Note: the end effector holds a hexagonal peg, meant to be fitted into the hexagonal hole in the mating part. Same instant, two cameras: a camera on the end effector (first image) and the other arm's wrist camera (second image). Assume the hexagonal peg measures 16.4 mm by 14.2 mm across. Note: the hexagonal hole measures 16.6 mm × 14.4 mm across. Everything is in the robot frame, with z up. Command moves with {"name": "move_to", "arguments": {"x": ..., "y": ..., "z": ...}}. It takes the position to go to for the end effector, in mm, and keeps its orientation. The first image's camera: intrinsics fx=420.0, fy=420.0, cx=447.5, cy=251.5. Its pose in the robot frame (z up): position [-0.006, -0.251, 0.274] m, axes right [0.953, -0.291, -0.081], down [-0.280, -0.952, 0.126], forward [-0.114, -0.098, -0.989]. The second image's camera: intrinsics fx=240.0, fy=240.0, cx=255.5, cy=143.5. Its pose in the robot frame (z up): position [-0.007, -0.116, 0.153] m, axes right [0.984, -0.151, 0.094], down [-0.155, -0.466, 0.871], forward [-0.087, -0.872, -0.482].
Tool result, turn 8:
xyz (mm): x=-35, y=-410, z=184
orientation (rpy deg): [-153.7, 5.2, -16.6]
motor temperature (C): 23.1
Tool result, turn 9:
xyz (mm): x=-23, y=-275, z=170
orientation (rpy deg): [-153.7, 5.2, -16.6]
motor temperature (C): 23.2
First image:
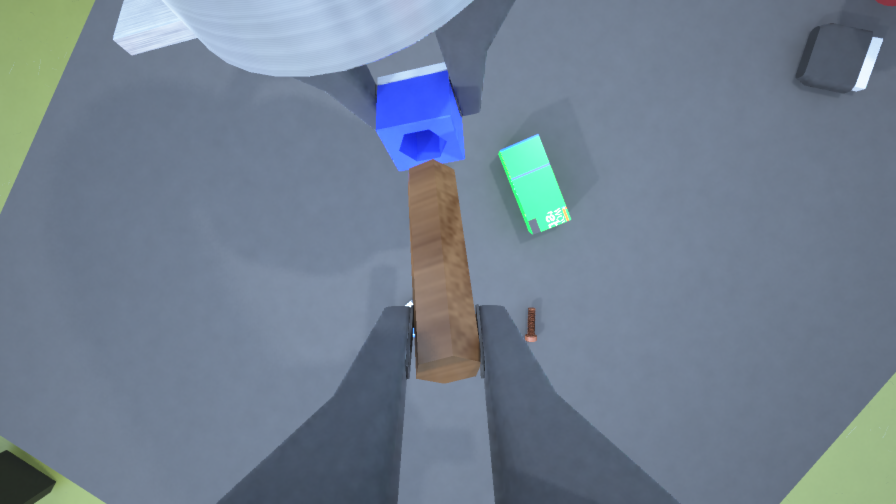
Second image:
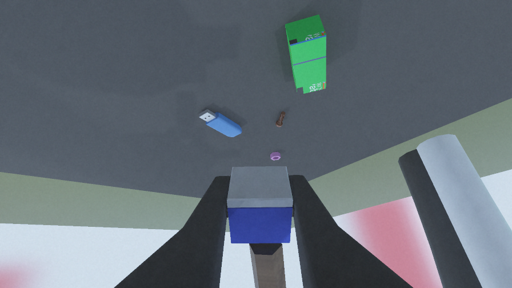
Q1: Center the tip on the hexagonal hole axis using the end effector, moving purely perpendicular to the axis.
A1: {"name": "move_to", "arguments": {"x": -25, "y": -275, "z": 170}}

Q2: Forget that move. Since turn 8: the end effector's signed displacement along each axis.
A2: x=12, y=135, z=-14

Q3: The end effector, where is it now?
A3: x=-23, y=-275, z=170

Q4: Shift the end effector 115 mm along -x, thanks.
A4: {"name": "move_to", "arguments": {"x": -138, "y": -275, "z": 170}}
